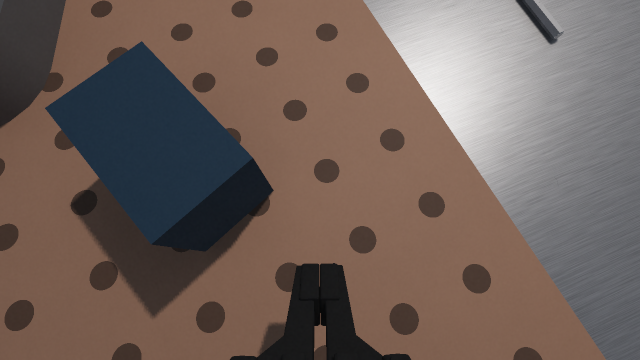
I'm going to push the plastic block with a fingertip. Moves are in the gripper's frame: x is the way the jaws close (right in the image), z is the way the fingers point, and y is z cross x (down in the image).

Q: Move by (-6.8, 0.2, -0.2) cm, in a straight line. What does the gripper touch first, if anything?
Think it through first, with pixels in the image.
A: Path of the gripper's tip: (319, 276) to (156, 287)
Height above the table: 4.3 cm to 4.3 cm
Nothing is in the way.
Answer: Nothing

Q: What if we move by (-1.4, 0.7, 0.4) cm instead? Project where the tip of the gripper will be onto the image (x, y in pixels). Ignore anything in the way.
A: (289, 281)

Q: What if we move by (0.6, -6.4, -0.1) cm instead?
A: (334, 129)

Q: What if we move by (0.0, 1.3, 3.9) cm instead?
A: (319, 242)
